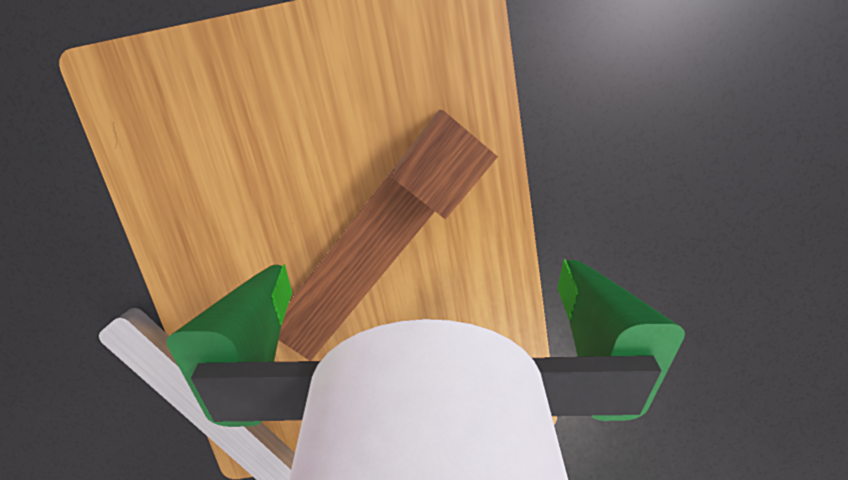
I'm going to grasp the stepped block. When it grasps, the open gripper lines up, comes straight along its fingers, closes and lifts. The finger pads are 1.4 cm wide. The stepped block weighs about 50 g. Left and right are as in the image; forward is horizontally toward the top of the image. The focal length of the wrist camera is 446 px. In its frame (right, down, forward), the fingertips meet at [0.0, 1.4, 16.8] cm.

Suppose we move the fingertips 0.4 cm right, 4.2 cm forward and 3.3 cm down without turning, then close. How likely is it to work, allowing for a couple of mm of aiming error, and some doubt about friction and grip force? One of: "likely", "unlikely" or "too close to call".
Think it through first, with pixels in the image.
Open fingertips: [313, 155] and [556, 151]
Their height above the table: 3.6 cm
Way in: clear.
The fingers overlap it by 1.2 cm from their tips.
Width at the pads: 4.2 cm
Once gripped, the pads press on it head-on.
Weight: about 50 g
Center of mass: [395, 215]
The pads can hold that.
Answer: likely
